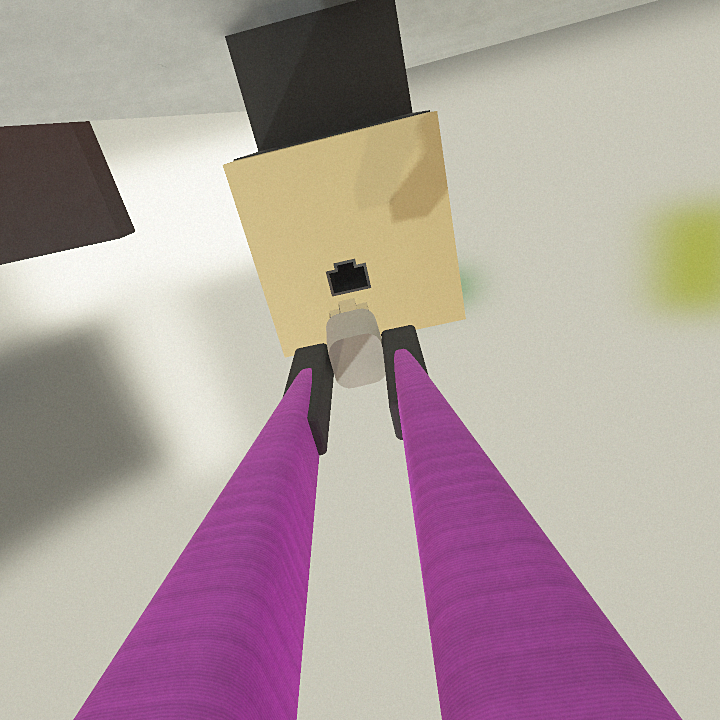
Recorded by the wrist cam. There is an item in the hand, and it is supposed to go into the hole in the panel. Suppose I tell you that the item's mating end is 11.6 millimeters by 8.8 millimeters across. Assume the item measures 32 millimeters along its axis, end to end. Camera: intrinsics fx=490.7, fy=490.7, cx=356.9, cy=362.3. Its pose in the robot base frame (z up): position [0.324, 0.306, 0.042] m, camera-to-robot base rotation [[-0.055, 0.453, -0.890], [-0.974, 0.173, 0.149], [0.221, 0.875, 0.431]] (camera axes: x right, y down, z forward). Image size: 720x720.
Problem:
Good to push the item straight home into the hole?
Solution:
Not yet. Swing the item's back end 3° left, pivoting on its tip. Move the item 0.7 mm left and 3.4 mm towards the camera. Then guide it straight in.
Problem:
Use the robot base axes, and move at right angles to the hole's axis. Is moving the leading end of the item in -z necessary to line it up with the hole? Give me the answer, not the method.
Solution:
Yes
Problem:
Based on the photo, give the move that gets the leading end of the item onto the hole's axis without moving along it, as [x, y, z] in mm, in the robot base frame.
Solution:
[0.0, -0.1, -3.4]
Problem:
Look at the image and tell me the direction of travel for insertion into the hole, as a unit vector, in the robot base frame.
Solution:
[-1.00, 0.07, 0.00]
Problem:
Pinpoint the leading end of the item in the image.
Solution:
(350, 316)
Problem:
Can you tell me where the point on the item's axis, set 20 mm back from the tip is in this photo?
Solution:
(354, 341)
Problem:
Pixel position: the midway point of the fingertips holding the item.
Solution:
(357, 351)
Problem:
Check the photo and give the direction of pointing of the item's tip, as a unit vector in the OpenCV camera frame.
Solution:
[-0.07, -0.43, 0.90]
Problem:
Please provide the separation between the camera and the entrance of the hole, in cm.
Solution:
17.5 cm
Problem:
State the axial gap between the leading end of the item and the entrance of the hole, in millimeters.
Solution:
27.2
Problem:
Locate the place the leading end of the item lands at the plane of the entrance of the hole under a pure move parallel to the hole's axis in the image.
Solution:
(350, 289)
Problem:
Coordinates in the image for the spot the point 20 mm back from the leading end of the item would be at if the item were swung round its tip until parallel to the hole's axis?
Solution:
(350, 342)
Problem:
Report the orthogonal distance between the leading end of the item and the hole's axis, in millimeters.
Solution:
3.4
